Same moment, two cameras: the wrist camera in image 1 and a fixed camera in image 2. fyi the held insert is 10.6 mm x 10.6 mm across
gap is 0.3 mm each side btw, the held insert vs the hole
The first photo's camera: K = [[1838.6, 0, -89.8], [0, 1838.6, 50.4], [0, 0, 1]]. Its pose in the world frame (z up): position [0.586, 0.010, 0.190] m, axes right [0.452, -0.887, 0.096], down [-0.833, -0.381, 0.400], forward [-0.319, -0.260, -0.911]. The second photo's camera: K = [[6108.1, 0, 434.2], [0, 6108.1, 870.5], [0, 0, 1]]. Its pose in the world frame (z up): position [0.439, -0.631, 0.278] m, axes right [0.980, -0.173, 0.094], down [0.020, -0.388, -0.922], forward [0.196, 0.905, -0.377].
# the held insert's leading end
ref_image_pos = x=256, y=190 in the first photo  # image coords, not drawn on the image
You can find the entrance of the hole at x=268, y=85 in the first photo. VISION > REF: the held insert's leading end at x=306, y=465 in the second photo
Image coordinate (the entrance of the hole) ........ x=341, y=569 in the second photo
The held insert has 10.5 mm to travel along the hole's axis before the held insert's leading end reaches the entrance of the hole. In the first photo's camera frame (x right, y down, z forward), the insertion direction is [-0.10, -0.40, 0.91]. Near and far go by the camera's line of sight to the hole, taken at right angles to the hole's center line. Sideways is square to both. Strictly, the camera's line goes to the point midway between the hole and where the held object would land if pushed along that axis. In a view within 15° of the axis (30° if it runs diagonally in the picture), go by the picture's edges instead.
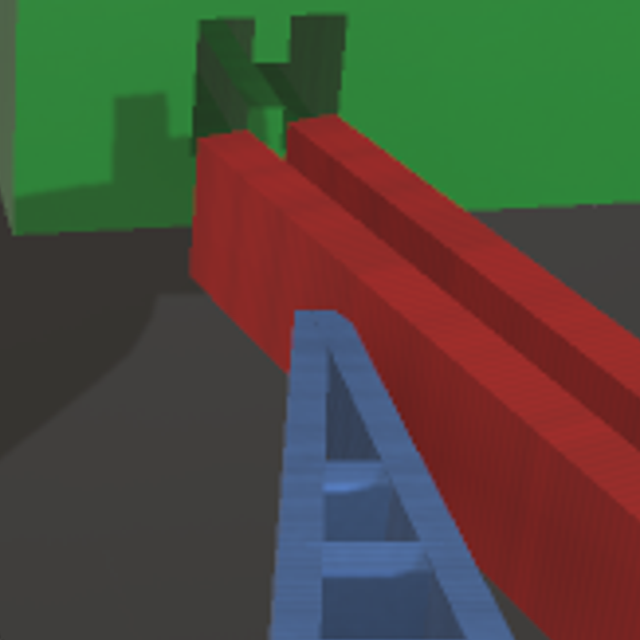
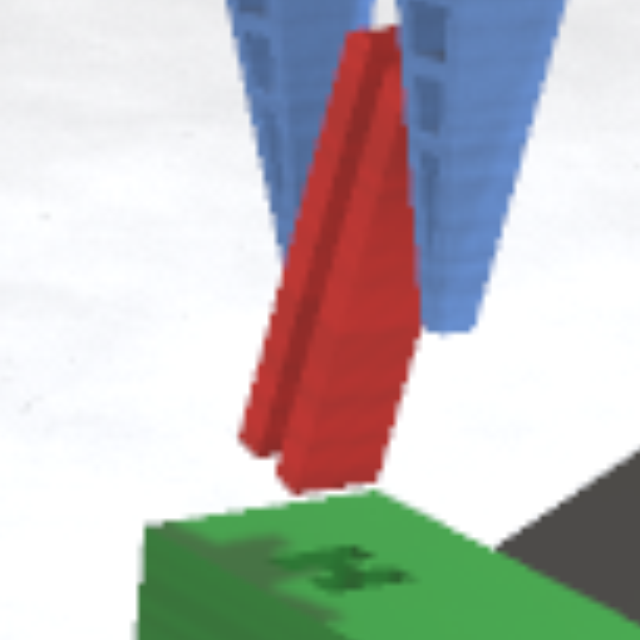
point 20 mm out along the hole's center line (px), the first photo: x=353, y=215
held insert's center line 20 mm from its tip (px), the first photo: x=426, y=337
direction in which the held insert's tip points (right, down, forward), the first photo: [-0.35, -0.38, 0.86]
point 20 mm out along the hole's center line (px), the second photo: x=358, y=383
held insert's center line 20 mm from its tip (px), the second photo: x=352, y=298
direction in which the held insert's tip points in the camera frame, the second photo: [-0.24, 0.80, 0.55]
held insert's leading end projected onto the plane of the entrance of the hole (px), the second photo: x=297, y=562
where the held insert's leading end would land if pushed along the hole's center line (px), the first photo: x=219, y=124
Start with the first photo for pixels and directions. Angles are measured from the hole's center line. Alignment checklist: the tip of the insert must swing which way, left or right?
right
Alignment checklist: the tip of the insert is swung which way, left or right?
left
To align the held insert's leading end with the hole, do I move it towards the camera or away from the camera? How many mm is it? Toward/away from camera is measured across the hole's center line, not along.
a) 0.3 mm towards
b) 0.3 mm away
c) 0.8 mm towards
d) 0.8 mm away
c
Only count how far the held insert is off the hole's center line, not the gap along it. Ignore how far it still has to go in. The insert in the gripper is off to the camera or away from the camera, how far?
Away from the camera, 0.8 mm.
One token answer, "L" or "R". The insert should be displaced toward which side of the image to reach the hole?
R
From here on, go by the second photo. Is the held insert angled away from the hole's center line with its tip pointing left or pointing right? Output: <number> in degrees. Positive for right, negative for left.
-9
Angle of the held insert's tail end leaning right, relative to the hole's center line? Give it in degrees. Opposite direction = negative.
+9
